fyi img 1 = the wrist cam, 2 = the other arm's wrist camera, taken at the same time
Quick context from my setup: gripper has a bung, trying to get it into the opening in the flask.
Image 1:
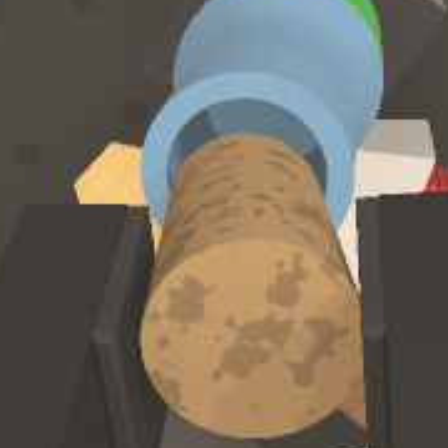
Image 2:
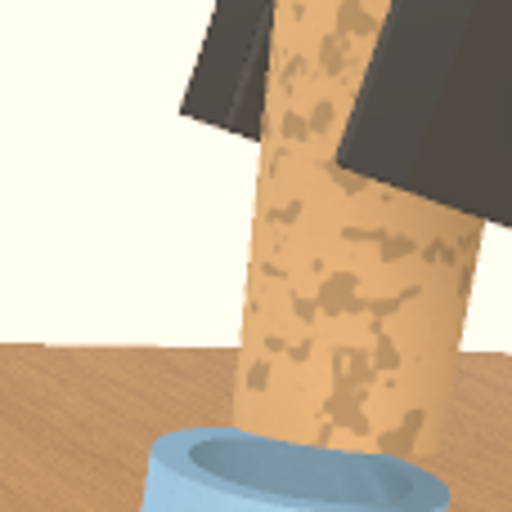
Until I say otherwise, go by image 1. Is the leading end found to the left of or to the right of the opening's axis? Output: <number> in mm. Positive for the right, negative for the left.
1.0
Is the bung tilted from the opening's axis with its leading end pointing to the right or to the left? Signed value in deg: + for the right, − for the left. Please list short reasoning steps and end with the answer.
Leading end at (245, 204)
30 mm back along its center line: (252, 305)
If it were straight, that would be at (216, 300)
The difference has a component of 36.2 px to the right
At about 10.19 px/mm, that's 36.2 / 10.19 = 3.6 mm
Its back end leans asin(3.6 / 30) = 7° that way, so its leading end points to the left
Final answer: -7
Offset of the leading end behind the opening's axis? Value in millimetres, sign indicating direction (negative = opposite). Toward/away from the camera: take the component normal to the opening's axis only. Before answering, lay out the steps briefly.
Image 1: leading end at (245, 204), opening at (246, 175)
Image 2: leading end at (334, 437), opening at (300, 469)
Let g be the gap along the axis, d the offset away from image 1's camera, and s the offset to the right in image 1
s ≈ 1.0 mm
In image 1 it looks 3.5 mm out along the axis: 0.31 g + 0.95 d - 0.01 s = 3.5
In image 2 it looks 3.3 mm out along the axis: 0.97 g + 0.03 d + 0.24 s = 3.3
Solving: g = 3.1 mm, d = 2.7 mm
Final answer: 2.7
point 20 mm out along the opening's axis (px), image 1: (228, 229)
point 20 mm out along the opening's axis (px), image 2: (341, 244)
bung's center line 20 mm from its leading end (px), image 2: (369, 208)
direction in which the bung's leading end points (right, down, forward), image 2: [-0.12, 0.96, 0.27]
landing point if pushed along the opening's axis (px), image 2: (328, 470)
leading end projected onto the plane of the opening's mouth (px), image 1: (248, 196)
